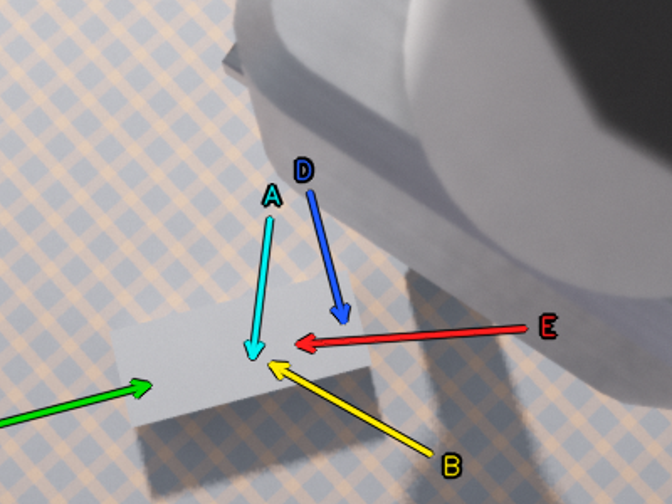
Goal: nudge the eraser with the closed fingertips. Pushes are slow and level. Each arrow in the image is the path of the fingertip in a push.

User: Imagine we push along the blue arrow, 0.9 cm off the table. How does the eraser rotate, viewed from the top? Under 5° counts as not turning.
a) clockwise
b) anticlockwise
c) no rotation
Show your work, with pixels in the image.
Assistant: The push goes from (310, 192) to (343, 320).
In the image, it goes mostly down.
The center of mass is at (242, 348).
The push's line passes right of the center of mass.
Pushing down, right of the center of mass, turns it clockwise.
Answer: a
